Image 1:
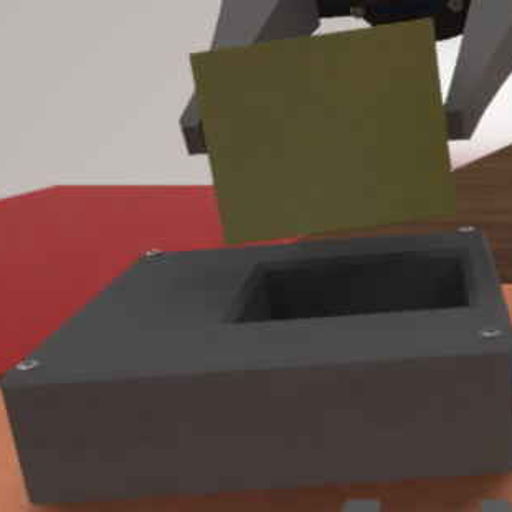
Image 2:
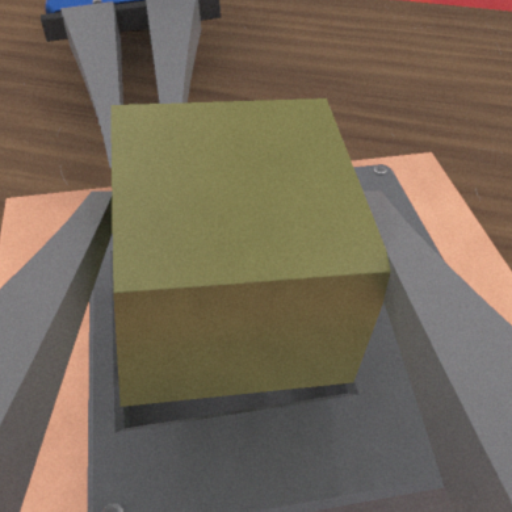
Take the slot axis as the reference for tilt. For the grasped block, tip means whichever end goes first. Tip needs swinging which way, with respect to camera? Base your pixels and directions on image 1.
Away from the camera.
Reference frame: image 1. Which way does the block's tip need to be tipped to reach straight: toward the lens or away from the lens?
Away from the lens, by 7°.
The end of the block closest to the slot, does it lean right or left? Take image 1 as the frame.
It leans right.
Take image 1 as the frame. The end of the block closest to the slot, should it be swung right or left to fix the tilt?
It should be swung left.
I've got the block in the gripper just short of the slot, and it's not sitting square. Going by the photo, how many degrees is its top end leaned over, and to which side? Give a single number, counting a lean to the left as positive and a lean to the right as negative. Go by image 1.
3°
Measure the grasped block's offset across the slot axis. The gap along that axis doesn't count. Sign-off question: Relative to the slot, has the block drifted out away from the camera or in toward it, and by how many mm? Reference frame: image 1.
Out away from the camera, 5.6 mm
